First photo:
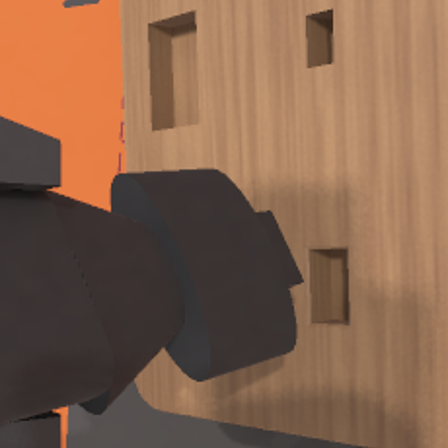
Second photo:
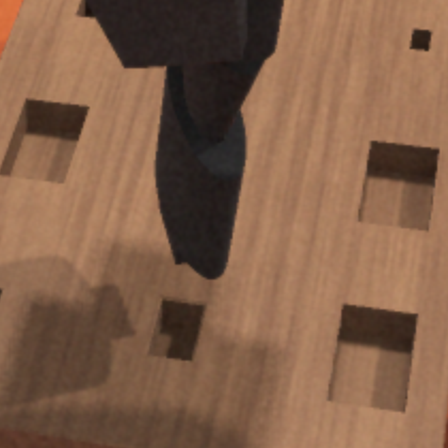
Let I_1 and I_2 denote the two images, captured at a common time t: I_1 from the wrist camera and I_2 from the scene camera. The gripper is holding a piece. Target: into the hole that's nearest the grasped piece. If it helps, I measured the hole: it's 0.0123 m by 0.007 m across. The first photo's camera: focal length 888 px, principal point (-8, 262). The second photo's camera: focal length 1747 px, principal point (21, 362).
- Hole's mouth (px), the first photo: (327, 286)
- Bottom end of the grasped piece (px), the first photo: (271, 254)
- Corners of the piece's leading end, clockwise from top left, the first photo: (240, 229), (272, 212), (303, 280), (270, 295)
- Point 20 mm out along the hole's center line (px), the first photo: (251, 295)
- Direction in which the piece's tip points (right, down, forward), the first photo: [0.74, -0.10, 0.66]
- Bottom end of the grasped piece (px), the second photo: (187, 235)
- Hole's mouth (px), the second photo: (176, 328)
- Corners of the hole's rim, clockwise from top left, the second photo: (161, 297), (204, 303), (191, 359), (147, 353)
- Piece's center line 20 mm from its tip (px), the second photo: (200, 144)
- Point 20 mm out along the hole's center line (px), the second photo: (178, 238)
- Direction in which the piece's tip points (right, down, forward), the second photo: [-0.02, 0.61, 0.79]
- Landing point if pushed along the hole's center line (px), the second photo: (184, 301)
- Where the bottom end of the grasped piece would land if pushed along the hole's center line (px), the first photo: (328, 250)
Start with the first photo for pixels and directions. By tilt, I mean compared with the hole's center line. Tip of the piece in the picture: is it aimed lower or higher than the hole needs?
higher
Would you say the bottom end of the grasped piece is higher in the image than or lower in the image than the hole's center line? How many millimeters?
5.9 mm higher
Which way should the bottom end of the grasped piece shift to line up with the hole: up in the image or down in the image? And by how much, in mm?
5.9 mm down
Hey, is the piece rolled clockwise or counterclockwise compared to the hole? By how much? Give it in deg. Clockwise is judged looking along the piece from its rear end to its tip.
23° counterclockwise
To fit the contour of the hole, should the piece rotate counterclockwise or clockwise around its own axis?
Clockwise
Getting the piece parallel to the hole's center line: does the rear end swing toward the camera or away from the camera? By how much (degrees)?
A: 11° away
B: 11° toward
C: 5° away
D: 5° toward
C
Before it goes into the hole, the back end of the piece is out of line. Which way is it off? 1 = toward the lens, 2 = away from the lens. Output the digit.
1
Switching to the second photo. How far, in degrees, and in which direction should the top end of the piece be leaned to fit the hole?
4° to the left
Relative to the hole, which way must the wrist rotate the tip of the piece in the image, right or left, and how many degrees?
Right, 4 degrees
